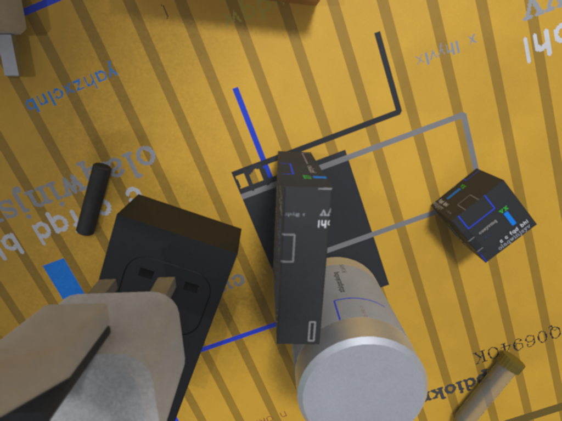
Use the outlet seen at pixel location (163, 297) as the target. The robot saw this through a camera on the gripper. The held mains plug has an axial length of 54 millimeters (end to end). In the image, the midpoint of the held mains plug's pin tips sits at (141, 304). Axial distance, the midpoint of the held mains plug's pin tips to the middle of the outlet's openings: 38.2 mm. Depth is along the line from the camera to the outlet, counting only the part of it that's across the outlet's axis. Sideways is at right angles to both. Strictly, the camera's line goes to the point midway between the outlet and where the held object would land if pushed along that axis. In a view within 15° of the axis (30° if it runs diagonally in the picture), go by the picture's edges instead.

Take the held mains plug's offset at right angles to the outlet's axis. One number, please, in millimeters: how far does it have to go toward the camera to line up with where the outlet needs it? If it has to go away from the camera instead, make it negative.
-17 mm

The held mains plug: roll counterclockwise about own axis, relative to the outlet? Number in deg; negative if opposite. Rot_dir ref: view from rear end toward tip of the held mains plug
23

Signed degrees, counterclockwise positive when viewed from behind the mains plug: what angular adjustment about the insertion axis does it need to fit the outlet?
-23
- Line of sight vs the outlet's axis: 32°
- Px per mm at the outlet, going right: 2.1
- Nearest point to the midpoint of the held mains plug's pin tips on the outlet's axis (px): (140, 345)
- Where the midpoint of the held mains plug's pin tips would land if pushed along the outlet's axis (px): (164, 262)
